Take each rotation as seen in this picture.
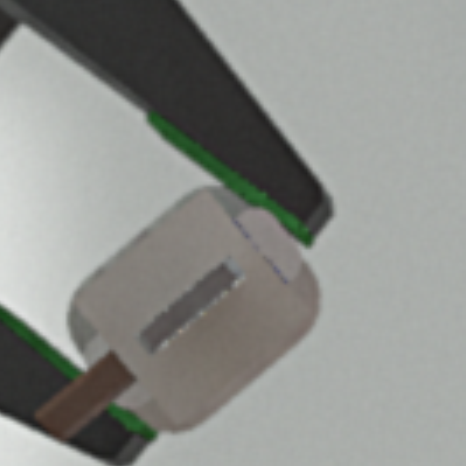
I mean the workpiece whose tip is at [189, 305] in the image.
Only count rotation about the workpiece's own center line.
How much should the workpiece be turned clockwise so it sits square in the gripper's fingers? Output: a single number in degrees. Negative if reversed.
-11
